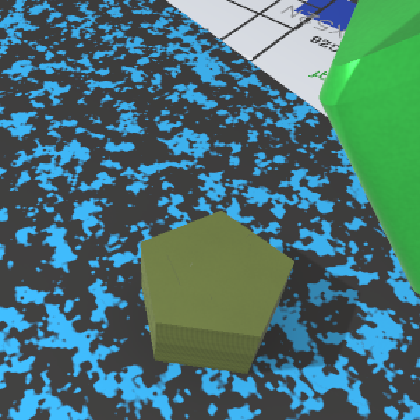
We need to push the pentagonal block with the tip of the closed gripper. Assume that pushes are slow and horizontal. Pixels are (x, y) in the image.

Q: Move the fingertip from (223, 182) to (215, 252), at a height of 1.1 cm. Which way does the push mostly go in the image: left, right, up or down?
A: down

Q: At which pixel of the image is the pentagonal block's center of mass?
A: (210, 293)

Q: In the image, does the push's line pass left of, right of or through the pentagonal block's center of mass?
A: Through it

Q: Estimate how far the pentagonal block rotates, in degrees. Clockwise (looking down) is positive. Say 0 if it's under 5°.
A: 0
